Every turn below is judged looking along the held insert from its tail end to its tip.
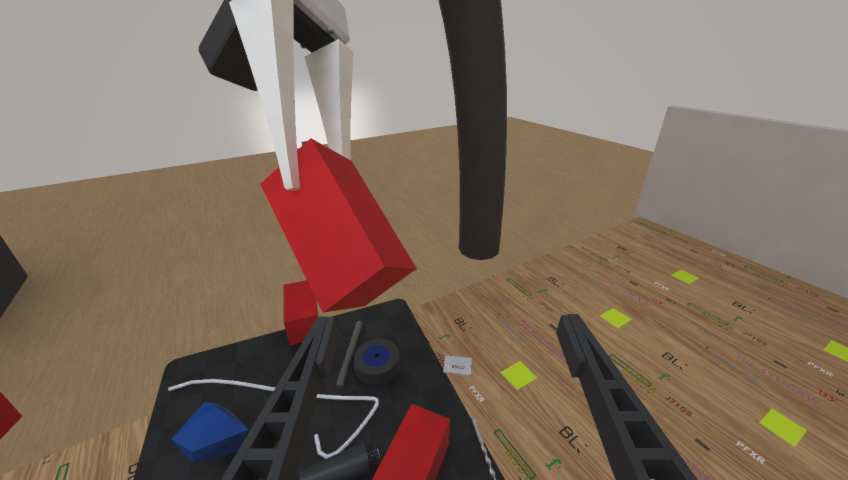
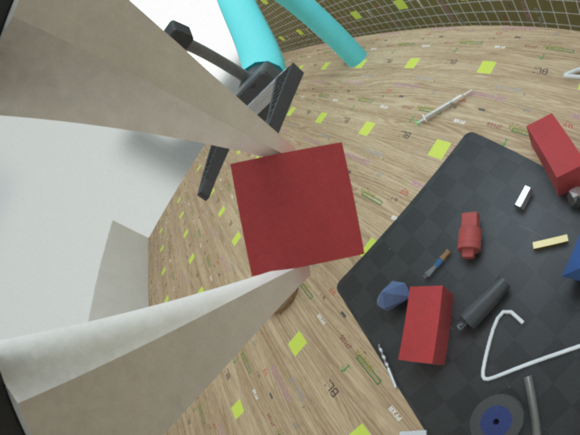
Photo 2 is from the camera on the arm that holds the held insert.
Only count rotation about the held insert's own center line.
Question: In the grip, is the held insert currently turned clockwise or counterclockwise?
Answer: Counterclockwise
